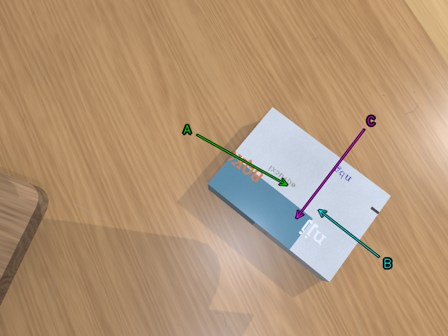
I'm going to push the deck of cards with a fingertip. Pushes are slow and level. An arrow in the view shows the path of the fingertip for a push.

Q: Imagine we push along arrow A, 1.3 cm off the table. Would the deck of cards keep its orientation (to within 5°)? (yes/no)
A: yes
